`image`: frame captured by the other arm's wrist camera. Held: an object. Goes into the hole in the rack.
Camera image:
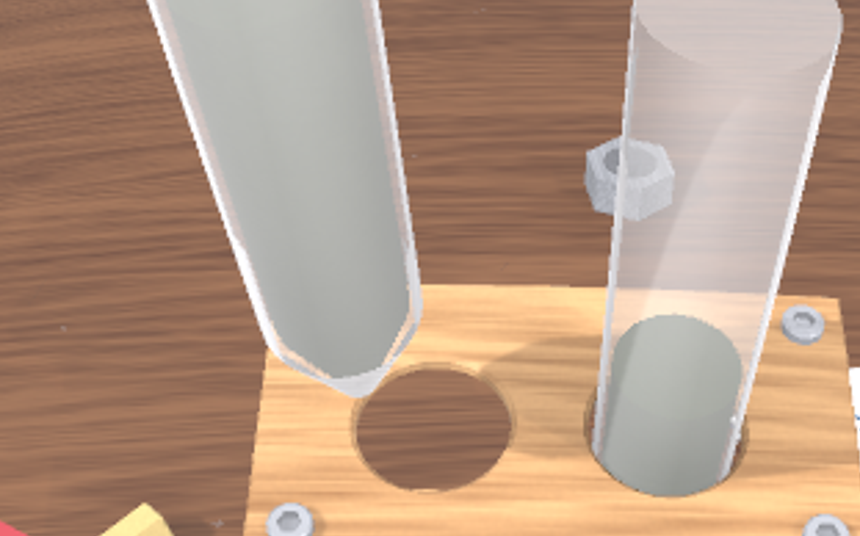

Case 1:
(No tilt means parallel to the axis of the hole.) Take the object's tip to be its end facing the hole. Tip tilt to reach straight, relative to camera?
5° toward the camera.
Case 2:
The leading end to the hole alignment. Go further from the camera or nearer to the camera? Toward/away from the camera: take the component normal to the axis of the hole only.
nearer
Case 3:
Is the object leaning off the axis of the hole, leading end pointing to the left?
no
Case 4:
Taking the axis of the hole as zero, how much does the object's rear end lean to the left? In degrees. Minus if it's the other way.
2
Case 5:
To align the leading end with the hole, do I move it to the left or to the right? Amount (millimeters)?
right, 7.8 mm
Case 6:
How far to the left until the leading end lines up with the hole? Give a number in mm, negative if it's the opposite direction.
-7.8
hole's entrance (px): (432, 421)
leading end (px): (359, 381)
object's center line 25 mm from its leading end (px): (327, 254)
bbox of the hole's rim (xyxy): [354, 359, 510, 488]
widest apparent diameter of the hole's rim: 157 px
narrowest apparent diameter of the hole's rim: 129 px
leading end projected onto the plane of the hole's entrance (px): (365, 417)
